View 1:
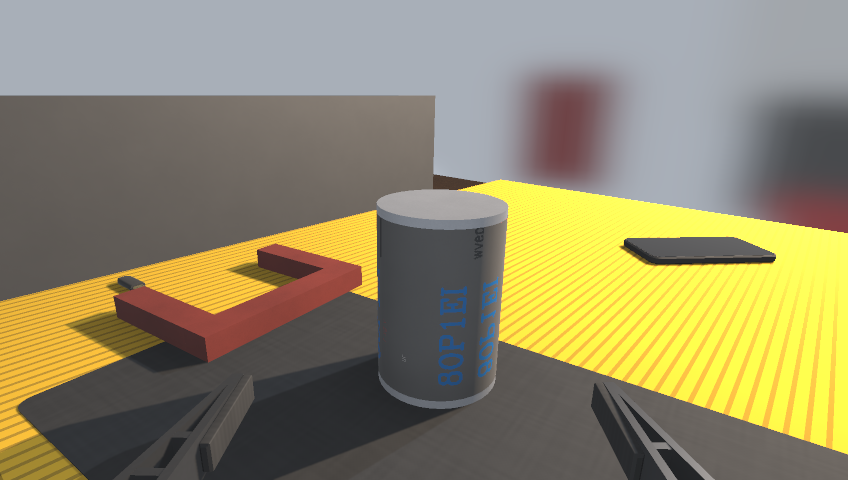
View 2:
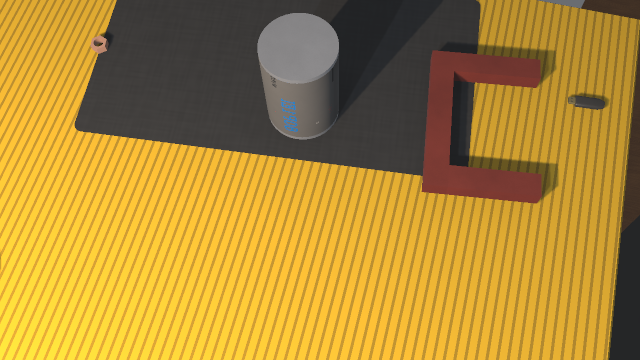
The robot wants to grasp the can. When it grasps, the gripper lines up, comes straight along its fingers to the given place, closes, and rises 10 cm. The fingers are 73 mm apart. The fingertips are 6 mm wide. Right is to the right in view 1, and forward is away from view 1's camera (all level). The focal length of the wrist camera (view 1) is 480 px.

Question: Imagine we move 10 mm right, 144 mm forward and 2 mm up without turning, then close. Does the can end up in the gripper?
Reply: No
